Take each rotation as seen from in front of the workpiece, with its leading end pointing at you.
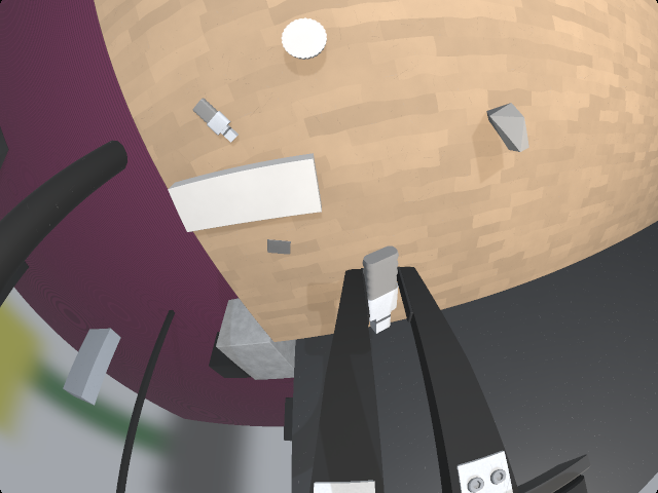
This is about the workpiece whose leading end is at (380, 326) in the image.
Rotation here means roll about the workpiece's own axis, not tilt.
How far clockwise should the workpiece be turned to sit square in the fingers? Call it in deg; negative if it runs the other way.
-25
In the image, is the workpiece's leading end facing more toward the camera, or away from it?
Away
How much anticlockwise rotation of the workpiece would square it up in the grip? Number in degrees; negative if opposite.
+25
